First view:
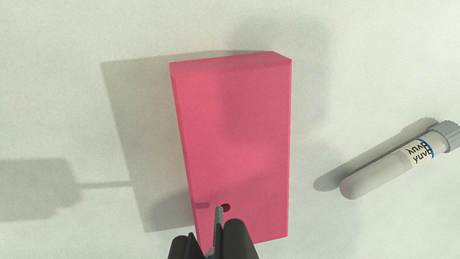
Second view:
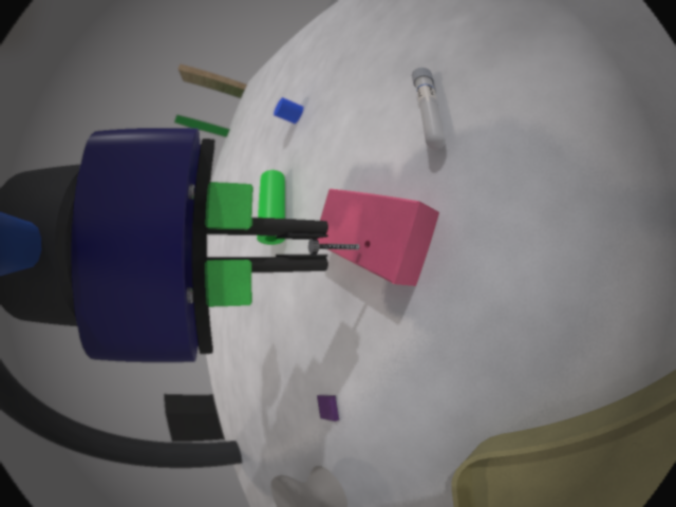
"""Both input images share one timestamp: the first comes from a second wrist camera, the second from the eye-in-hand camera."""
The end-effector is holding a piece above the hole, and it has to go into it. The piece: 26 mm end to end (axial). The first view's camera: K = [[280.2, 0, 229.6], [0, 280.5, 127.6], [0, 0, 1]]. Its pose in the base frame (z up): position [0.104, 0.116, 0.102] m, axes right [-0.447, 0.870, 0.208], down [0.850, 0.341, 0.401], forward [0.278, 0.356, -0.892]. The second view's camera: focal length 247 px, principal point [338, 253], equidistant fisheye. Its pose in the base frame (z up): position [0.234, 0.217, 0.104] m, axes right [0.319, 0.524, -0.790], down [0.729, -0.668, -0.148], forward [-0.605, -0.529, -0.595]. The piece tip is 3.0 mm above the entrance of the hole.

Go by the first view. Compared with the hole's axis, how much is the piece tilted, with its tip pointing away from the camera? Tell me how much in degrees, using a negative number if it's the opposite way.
8
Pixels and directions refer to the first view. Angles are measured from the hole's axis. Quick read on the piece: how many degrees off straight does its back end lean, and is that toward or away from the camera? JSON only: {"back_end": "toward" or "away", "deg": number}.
{"back_end": "toward", "deg": 8}
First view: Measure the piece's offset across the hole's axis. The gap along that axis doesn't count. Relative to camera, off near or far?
Near
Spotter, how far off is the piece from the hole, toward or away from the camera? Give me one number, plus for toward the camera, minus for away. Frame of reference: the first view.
+3 mm
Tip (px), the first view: [219, 209]
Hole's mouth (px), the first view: [225, 207]
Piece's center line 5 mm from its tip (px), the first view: [218, 217]
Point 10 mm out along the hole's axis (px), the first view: [230, 226]
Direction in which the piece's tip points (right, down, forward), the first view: [-0.01, -0.32, 0.95]
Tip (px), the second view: [358, 246]
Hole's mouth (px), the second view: [367, 244]
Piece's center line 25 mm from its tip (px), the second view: [312, 246]
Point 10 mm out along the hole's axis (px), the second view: [352, 240]
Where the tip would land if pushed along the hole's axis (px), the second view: [362, 247]
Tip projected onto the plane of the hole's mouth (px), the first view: [217, 203]
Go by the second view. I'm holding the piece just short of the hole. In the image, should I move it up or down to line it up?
up
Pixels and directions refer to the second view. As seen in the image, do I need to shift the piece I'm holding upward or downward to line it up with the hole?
upward
